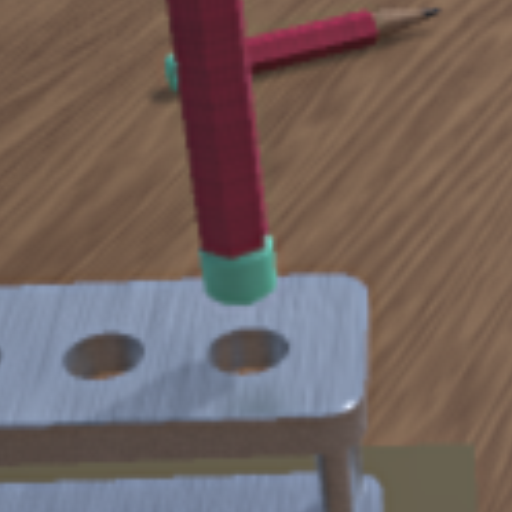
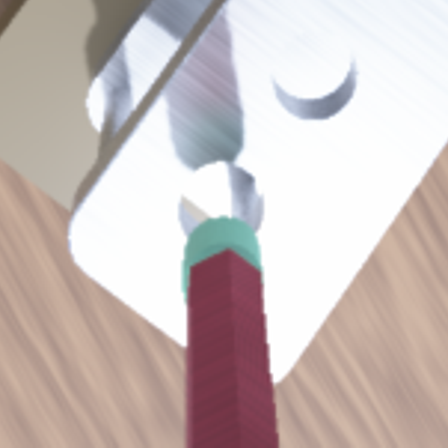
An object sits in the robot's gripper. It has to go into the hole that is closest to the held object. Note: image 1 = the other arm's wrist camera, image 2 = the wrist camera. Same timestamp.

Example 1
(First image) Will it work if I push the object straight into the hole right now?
Yes. It's lined up and straight, so guide it straight in.
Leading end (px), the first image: (241, 290)
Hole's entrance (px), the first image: (247, 350)
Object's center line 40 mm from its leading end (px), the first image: (209, 36)
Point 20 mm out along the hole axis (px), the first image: (233, 236)
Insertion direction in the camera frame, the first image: [0.05, 0.81, 0.58]
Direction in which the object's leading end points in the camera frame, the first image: [0.05, 0.81, 0.58]
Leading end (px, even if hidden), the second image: (221, 253)
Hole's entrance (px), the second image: (221, 209)
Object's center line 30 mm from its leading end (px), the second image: (229, 405)
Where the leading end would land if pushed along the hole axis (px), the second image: (219, 209)
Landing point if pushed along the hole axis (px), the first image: (249, 351)
